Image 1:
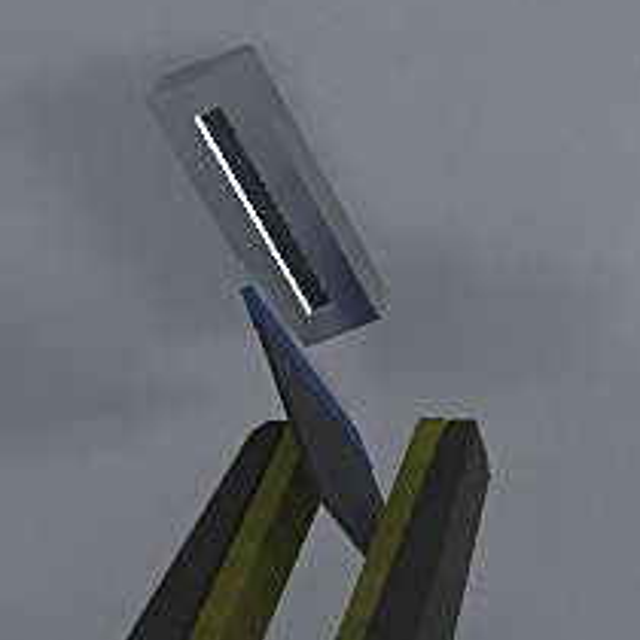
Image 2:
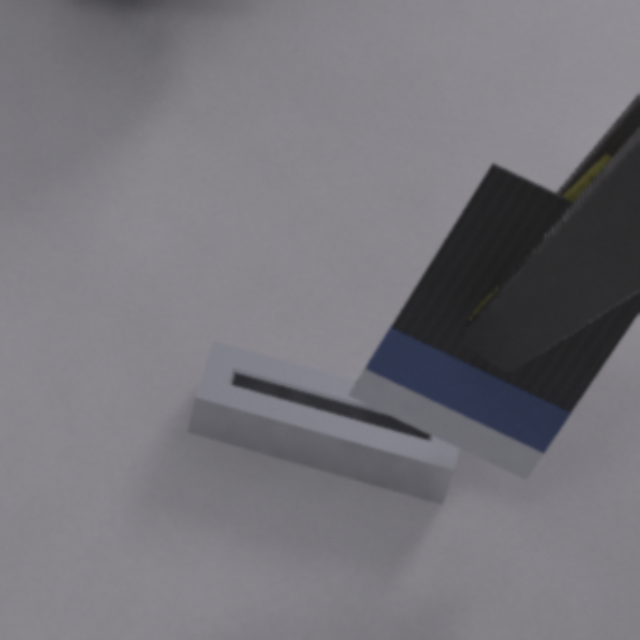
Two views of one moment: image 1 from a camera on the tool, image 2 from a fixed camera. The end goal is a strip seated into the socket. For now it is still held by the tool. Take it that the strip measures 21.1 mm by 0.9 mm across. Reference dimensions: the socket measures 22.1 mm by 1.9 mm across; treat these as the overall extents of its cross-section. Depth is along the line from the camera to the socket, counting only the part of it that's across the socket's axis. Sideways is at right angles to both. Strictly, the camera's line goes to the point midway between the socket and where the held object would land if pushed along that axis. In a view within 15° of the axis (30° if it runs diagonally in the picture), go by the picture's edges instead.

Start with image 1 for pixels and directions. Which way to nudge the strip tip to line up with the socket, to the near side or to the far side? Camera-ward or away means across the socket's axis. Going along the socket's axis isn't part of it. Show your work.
Image 1: leading end at (293, 339), socket at (266, 214)
Image 2: leading end at (437, 435), socket at (331, 404)
Let g be the gap along the axis, d the offset away from image 1's camera, and s the offset to the right in image 1
s ≈ 6.1 mm
In image 1 it looks 10.3 mm out along the axis: 0.45 g + 0.89 d - 0.04 s = 10.3
In image 2 it looks -0.2 mm out along the axis: 0.65 g - 0.52 d + 0.55 s = -0.2
Solving: g = 2.9 mm, d = 10.4 mm
Answer: near side
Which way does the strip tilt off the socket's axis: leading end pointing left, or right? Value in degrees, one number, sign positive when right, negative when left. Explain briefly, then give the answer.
Leading end at (293, 339)
20 mm back along its center line: (342, 471)
If it were straight, that would be at (251, 463)
The difference has a component of 89.2 px right
At about 12.69 px/mm, that's 89.2 / 12.69 = 7.0 mm
Its back end leans asin(7.0 / 20) = 20° that way, so its leading end points left
Answer: -20
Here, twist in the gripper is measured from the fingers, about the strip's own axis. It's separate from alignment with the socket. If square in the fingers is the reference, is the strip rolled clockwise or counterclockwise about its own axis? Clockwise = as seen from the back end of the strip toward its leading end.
counterclockwise
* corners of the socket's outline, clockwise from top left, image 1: (198, 118), (219, 110), (330, 304), (311, 312)
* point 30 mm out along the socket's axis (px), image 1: (192, 386)
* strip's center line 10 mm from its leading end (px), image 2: (481, 368)
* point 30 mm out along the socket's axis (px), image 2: (382, 219)
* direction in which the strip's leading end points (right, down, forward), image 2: [-0.35, 0.75, 0.56]
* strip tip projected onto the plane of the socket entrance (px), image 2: (432, 451)
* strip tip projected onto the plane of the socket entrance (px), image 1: (297, 324)
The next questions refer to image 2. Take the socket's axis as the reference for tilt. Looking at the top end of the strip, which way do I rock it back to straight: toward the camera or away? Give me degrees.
Toward the camera, 16°
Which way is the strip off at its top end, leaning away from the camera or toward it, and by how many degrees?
Away from the camera, 16°
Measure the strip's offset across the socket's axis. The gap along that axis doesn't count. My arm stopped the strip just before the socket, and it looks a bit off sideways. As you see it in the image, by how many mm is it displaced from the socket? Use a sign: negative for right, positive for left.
-11.8 mm
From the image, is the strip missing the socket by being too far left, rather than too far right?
No
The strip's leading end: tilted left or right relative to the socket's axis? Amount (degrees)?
left, 13 degrees
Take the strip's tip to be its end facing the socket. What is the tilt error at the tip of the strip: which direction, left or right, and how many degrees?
Left, 13°
